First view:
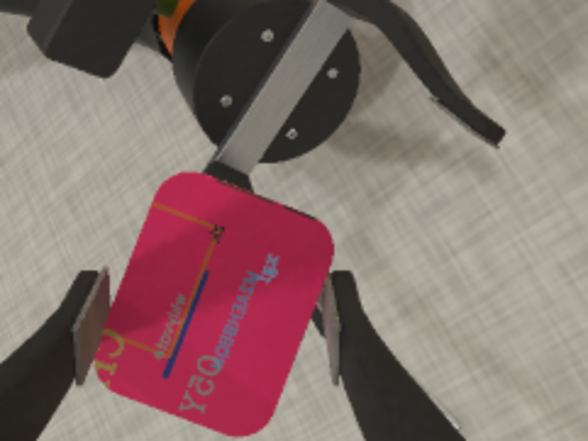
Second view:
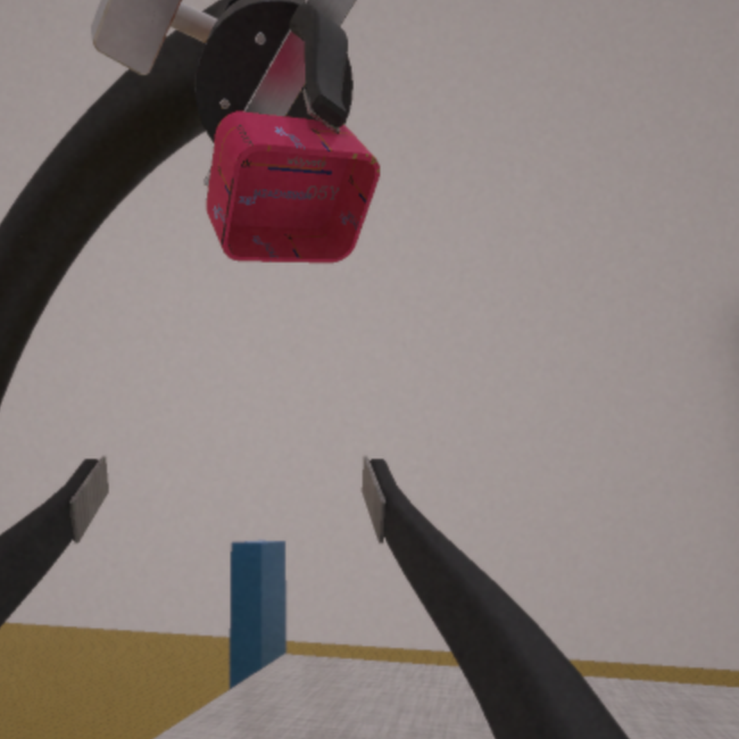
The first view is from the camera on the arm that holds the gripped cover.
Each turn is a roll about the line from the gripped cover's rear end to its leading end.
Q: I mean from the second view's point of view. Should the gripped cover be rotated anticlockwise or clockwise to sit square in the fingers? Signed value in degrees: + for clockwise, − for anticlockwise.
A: 21
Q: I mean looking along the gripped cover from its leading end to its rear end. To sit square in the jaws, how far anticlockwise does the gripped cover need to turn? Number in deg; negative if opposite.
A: -21
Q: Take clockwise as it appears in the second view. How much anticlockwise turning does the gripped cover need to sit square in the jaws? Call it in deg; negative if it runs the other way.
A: -21
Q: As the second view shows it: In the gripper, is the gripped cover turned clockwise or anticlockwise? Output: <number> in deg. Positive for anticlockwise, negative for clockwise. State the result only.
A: 21
